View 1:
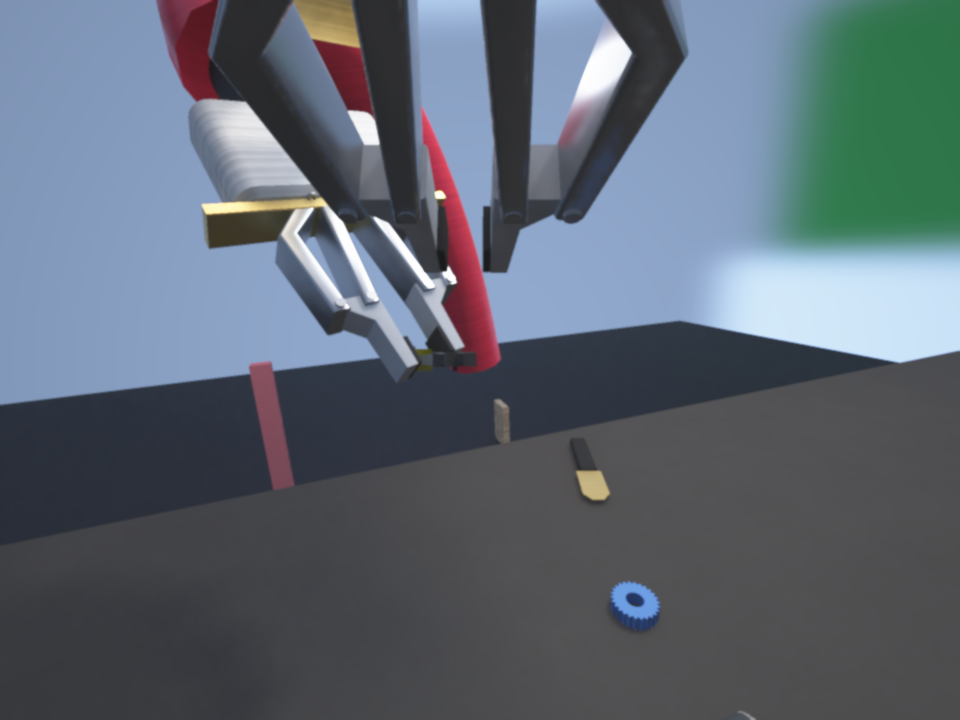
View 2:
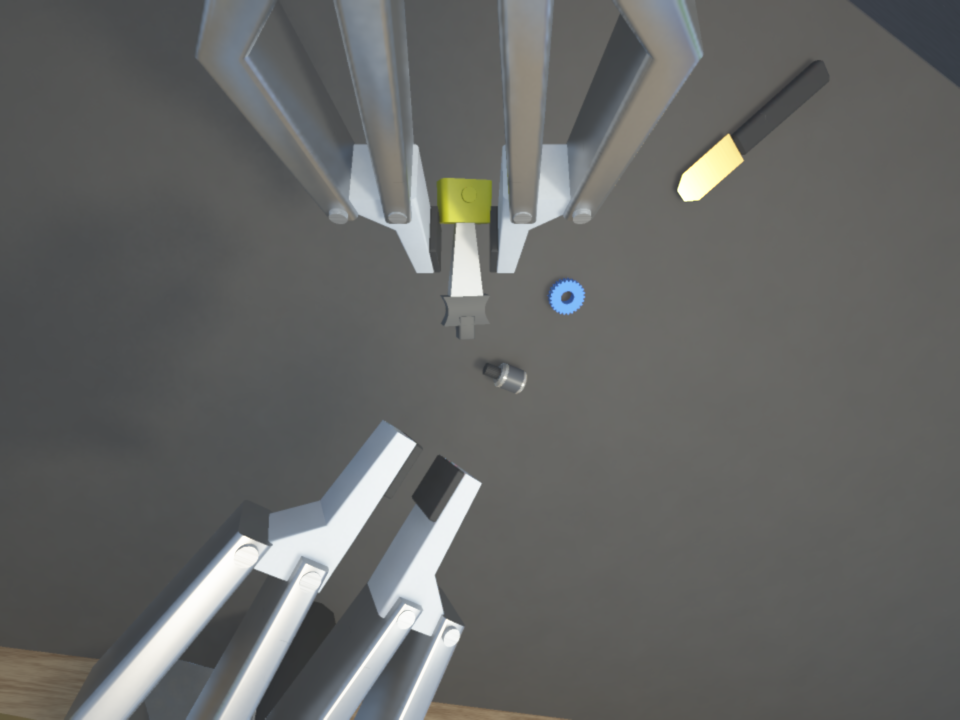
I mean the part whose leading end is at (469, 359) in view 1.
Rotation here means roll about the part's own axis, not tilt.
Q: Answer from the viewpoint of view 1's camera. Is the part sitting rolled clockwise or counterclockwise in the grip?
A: Clockwise
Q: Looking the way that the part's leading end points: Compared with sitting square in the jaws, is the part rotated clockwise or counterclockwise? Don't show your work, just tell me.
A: Counterclockwise
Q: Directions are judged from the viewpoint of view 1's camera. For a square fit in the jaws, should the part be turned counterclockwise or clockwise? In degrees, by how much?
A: Counterclockwise, 17°
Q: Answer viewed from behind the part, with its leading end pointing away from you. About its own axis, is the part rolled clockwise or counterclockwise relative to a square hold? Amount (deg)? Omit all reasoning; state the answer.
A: Counterclockwise, 17°
